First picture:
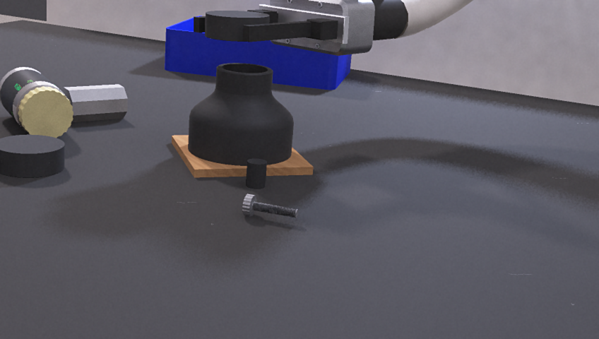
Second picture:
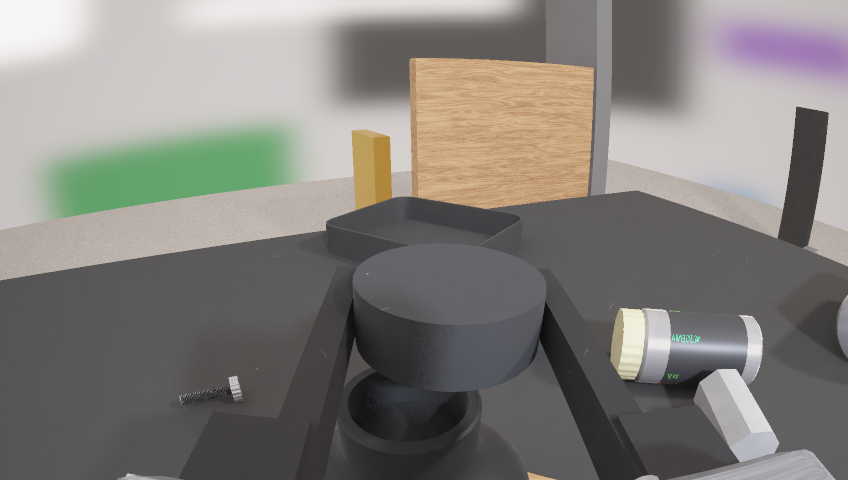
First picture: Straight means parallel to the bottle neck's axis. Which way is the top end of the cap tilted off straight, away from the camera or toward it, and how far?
Away from the camera, 2 degrees

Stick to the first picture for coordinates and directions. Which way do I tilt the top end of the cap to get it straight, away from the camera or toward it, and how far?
Toward the camera, 2 degrees

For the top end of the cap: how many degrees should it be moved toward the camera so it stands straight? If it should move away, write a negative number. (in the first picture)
+2°

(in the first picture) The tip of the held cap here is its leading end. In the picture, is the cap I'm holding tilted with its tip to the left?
No

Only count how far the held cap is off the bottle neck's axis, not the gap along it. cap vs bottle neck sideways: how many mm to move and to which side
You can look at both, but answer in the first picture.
7.6 mm, right

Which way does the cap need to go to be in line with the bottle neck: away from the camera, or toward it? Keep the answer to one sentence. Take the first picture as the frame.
It needs to go toward the camera.

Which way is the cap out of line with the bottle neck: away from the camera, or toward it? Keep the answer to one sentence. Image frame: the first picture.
It is out of line away from the camera.

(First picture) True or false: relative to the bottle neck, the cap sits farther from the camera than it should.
True
